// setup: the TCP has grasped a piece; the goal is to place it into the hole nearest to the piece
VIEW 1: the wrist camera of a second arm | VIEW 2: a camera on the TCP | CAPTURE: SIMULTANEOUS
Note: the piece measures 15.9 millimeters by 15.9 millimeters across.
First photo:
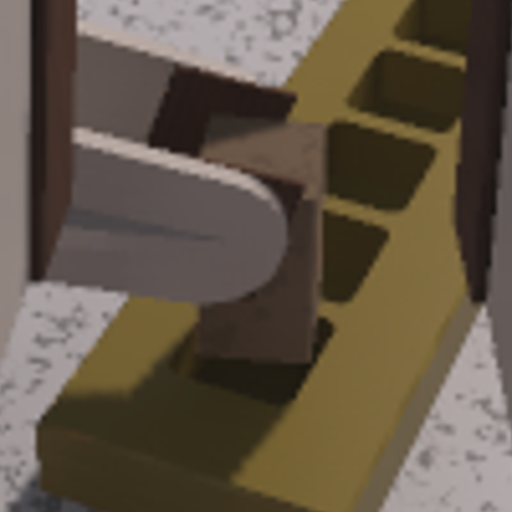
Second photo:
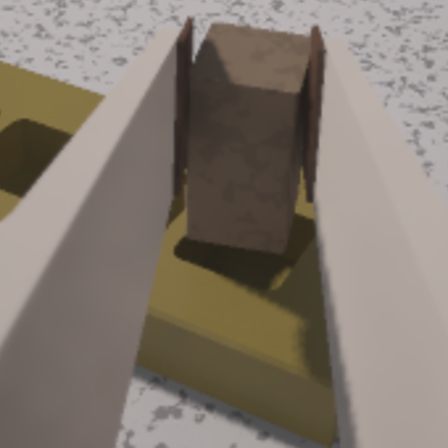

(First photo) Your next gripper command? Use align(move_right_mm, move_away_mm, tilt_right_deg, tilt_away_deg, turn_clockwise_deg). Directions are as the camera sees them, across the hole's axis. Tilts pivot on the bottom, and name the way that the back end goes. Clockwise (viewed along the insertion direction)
align(-1.0, -0.8, 1, 2, 17)
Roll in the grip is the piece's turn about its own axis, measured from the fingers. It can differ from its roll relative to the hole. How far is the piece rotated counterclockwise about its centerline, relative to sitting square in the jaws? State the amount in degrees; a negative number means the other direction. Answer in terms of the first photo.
-10
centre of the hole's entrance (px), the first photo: (253, 345)
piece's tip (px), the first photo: (260, 319)
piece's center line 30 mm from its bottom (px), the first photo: (261, 160)
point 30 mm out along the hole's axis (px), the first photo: (256, 185)
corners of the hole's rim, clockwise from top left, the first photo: (220, 285), (340, 322), (288, 410), (163, 370)
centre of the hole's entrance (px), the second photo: (248, 238)
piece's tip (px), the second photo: (244, 213)
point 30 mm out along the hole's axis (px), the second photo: (251, 86)
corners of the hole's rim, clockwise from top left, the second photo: (225, 188), (324, 223), (273, 295), (167, 254)
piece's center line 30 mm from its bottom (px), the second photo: (253, 58)
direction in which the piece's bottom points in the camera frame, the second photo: [-0.09, 0.80, 0.59]
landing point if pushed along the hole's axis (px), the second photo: (244, 233)
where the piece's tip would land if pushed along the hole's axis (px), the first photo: (260, 342)
